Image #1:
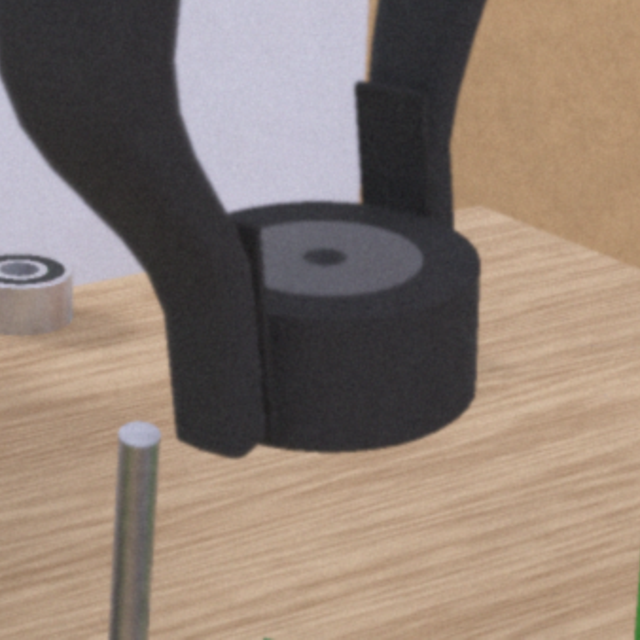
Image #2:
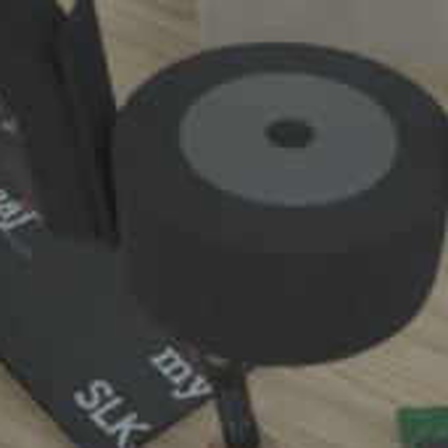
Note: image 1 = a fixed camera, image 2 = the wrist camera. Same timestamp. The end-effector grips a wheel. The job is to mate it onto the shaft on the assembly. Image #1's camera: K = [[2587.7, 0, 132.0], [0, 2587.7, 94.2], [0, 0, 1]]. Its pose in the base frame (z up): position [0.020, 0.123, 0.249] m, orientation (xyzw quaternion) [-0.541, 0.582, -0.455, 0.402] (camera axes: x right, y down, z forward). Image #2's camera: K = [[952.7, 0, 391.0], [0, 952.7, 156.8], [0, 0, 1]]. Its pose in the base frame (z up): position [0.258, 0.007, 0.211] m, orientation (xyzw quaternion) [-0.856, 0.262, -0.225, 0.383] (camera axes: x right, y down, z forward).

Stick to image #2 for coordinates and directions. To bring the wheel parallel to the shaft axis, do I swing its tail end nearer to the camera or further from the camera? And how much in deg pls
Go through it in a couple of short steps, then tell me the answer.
Leading end at (283, 248)
10 mm back along its center line: (287, 184)
If it were straight, that would be at (276, 192)
The difference has a component of 7.1 px further from the camera
At about 6.66 px/mm, that's 7.1 / 6.66 = 1.1 mm
Its tail end leans asin(1.1 / 10) = 6° that way, so its leading end points nearer to the camera
Answer: 6° nearer

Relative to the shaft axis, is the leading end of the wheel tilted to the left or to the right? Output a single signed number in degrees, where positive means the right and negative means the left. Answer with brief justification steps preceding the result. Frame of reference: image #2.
Leading end at (283, 248)
10 mm back along its center line: (287, 184)
If it were straight, that would be at (276, 192)
The difference has a component of 13.0 px to the right
At about 8.98 px/mm, that's 13.0 / 8.98 = 1.4 mm
Its tail end leans asin(1.4 / 10) = 8° that way, so its leading end points to the left
Answer: -8

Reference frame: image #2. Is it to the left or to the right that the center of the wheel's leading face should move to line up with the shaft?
Left

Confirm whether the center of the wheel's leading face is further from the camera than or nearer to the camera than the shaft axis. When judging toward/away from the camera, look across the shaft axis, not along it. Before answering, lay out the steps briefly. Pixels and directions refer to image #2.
Image #2: leading end at (283, 248), shaft at (178, 175)
Image #1: leading end at (323, 387), shaft at (139, 434)
Let g be the gap along the axis, d the offset away from image #2's camera, and s the offset to the right in image #2
s ≈ 11.1 mm
In image #2 it looks -11.2 mm out along the axis: 0.69 g + 0.72 d - 0.04 s = -11.2
In image #1 it looks 22.0 mm across the axis (right is positive): -0.96 d + 0.29 s = 22.0
Solving: g = 4.8 mm, d = -19.6 mm
Answer: Nearer
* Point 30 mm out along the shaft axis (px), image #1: (151, 223)
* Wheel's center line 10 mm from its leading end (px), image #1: (324, 311)
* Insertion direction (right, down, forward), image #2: [0.00, 0.69, 0.73]
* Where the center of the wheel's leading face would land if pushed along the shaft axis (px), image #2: (286, 273)
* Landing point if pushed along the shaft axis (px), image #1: (319, 420)

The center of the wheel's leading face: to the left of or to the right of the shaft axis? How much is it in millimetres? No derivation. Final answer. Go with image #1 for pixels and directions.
21.8 mm right

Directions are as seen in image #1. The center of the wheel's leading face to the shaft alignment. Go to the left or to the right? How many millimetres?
21.8 mm left

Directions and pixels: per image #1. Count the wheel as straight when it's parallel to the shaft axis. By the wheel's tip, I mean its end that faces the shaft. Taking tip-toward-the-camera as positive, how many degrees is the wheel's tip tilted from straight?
10 degrees

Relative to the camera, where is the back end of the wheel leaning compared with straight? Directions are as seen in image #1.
Away from the camera
